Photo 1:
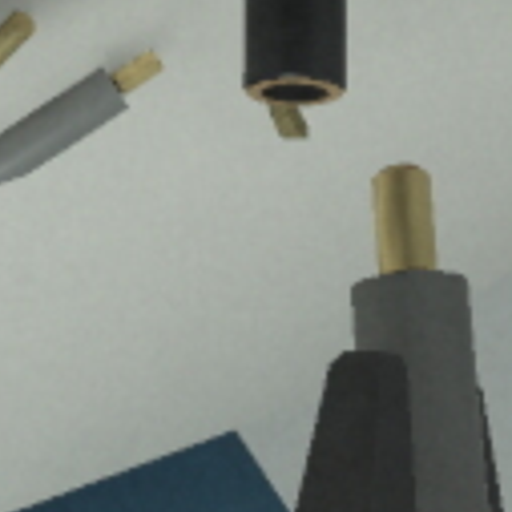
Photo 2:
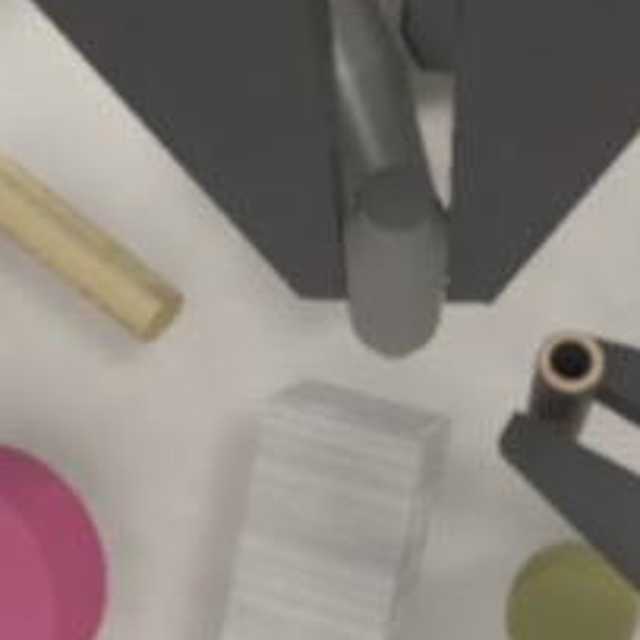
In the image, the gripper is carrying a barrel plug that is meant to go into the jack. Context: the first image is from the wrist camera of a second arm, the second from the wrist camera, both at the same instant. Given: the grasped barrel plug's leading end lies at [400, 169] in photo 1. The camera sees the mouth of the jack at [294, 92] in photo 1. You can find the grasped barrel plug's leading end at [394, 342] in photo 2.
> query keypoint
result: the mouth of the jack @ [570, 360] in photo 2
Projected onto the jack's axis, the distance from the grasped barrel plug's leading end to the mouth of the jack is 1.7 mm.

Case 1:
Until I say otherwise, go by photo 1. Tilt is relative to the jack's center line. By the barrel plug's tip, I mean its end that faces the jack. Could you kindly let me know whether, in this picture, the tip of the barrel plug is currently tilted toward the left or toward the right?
The tip is tilted toward the left.

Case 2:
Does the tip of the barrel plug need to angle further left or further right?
Further right

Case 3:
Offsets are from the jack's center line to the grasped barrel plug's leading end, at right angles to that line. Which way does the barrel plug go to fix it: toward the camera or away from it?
Toward the camera, 20.3 mm.

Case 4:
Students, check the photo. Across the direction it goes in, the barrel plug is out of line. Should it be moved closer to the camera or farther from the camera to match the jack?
Closer

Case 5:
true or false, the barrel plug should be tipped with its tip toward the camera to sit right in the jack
true
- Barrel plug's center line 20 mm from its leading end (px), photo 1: [417, 383]
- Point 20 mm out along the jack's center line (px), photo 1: [292, 334]
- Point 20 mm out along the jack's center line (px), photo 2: [589, 293]
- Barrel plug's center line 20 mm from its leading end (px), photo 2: [395, 286]
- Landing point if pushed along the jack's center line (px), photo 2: [394, 347]
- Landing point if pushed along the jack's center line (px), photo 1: [400, 152]

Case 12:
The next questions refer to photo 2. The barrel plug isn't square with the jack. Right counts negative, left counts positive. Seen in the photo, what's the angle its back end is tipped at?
-2°

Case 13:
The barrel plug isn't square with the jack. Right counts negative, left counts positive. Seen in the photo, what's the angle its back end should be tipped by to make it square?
2°
